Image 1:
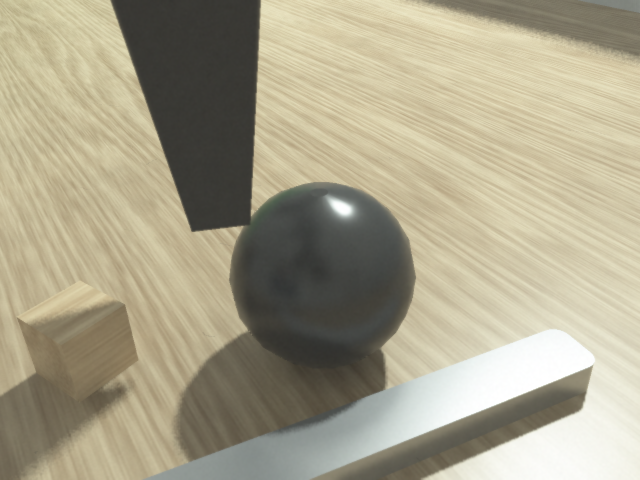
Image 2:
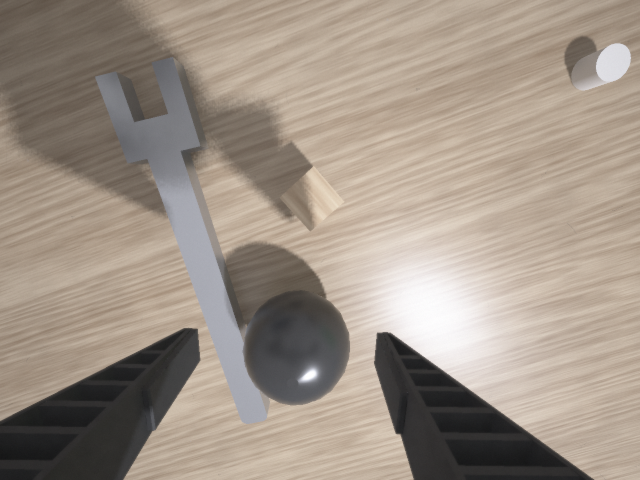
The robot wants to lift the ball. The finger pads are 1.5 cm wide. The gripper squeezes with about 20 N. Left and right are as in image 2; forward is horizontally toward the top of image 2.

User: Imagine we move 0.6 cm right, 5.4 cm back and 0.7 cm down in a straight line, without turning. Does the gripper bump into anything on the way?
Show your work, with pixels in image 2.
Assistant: Path of the gripper's tip: [287, 346] to [305, 435]
Height above the table: 7.9 cm to 7.2 cm
Nothing is in the way.
Answer: No
